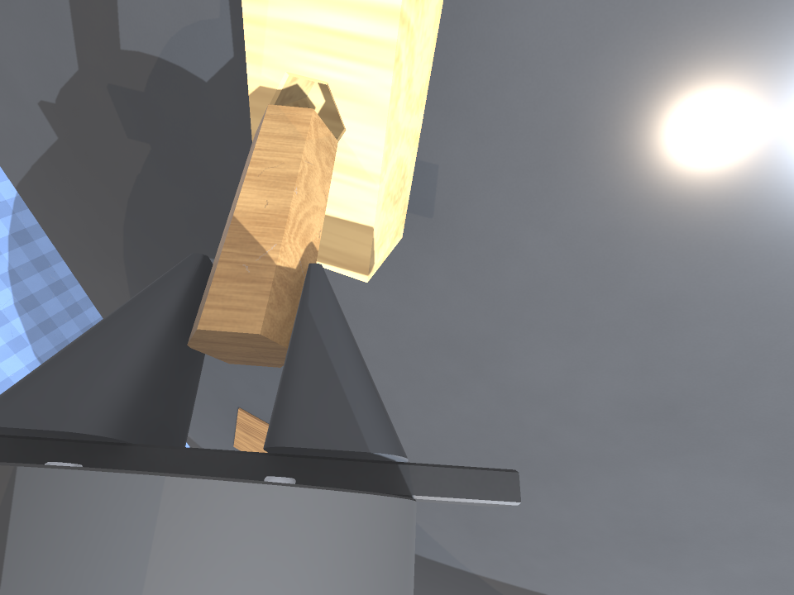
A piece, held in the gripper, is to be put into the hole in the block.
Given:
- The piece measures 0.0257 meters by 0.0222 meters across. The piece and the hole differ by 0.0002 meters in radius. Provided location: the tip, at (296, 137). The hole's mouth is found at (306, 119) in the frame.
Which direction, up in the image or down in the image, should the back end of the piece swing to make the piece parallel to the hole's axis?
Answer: up
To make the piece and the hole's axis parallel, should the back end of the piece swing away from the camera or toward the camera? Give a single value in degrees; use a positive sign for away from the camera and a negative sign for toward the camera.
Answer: 4
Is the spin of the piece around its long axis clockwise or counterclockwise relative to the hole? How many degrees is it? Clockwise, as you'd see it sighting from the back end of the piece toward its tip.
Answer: 0°
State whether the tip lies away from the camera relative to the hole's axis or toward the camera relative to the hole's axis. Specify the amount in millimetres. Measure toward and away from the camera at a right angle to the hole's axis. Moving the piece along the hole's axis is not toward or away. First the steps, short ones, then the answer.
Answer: Tip at (296, 137), hole at (306, 119)
Gap along the axis ≈ 7.6 mm
Pushed straight in, it lands at (309, 131)
Its miss has a component of 2.2 px away from the camera
Scale that way ≈ 2.57 px/mm
Offset = 2.2 / 2.57 = 0.9 mm
Answer: 0.9 mm away
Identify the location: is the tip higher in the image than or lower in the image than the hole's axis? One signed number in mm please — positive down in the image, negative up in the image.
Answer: 3.8
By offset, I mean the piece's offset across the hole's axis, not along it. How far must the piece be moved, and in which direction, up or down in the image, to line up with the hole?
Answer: 3.8 mm up
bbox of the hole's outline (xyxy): [272, 76, 340, 157]
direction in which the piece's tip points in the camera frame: [0.06, -0.88, 0.48]
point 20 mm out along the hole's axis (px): (269, 134)
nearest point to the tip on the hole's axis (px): (293, 124)
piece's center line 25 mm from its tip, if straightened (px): (246, 161)
